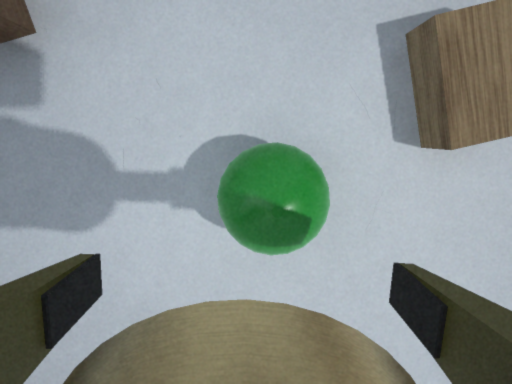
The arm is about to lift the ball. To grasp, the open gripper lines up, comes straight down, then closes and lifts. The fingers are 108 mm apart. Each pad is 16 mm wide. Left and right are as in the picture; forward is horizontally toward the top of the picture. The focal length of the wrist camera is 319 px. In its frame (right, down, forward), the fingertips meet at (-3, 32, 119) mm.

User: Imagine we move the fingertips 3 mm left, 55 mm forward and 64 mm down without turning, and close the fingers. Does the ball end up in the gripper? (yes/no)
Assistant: no
